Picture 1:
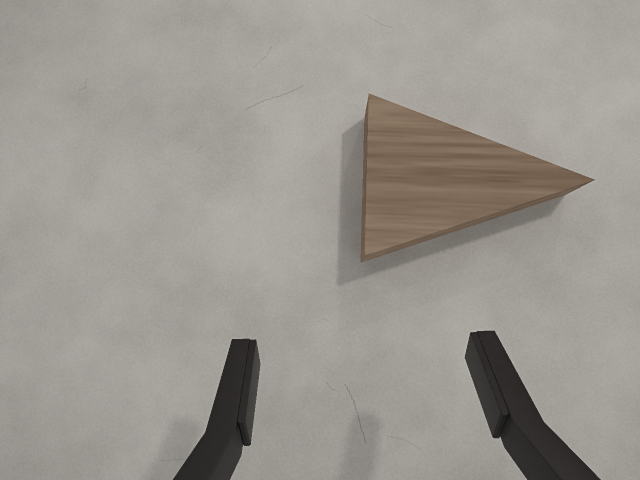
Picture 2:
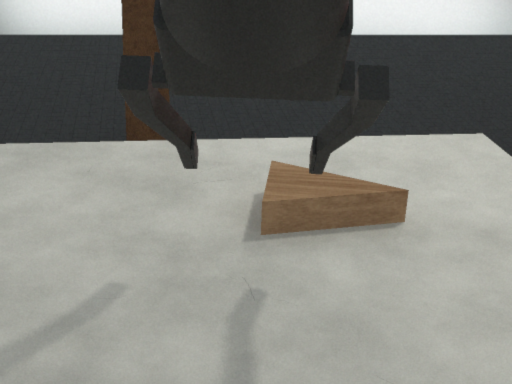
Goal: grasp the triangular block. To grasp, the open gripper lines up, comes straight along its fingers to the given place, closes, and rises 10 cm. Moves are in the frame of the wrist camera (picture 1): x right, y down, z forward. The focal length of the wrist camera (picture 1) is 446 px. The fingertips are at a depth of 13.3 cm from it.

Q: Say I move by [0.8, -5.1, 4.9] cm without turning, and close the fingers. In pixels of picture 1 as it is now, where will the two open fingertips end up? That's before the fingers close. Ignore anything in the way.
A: [295, 197] and [447, 191]

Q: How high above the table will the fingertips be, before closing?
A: 2.3 cm

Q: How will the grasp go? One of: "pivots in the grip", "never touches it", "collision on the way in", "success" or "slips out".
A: collision on the way in

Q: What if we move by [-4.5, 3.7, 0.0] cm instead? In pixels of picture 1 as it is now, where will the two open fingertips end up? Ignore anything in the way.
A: [107, 476] and [315, 470]

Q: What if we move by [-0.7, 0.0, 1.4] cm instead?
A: [244, 340] and [432, 334]
